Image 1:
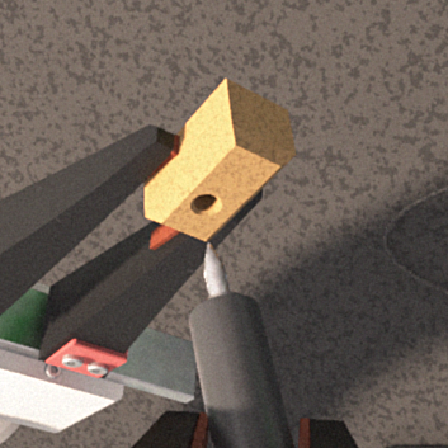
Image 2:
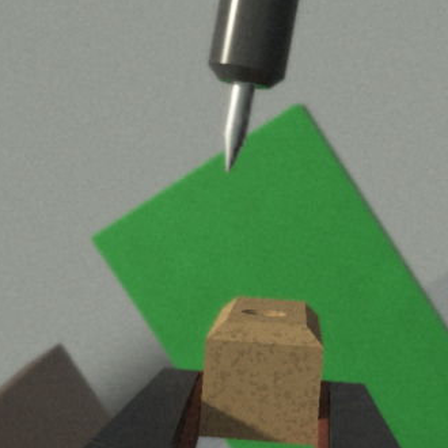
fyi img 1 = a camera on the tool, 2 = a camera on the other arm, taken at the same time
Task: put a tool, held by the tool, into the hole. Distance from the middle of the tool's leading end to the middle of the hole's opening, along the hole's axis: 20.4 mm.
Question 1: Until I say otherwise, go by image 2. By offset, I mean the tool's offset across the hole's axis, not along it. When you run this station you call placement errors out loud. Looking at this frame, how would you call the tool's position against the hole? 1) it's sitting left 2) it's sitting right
1
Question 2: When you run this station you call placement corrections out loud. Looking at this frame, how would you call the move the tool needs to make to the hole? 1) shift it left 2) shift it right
2
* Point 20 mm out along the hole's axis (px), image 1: (213, 281)
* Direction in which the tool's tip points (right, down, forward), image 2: [-0.18, 0.98, 0.00]
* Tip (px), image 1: (208, 243)
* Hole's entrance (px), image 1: (206, 205)
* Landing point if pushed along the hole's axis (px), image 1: (201, 164)
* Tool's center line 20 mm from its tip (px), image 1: (228, 335)
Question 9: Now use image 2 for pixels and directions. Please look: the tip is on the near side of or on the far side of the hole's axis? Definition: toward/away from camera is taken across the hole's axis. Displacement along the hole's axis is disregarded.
Far side
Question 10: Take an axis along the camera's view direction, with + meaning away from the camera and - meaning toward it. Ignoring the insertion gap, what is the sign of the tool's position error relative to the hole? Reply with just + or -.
+
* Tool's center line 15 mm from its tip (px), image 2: (245, 77)
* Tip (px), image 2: (228, 171)
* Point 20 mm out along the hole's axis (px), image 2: (273, 178)
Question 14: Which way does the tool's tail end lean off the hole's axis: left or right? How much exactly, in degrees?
6° right
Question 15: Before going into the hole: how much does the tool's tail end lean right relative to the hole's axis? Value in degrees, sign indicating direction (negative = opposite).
+6
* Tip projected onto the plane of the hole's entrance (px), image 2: (218, 301)
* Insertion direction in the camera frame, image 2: [-0.08, 1.00, 0.03]
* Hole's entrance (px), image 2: (263, 312)
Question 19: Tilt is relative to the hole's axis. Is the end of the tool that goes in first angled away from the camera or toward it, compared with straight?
toward
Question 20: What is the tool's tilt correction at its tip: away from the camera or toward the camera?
The tip needs 2° away from the camera.
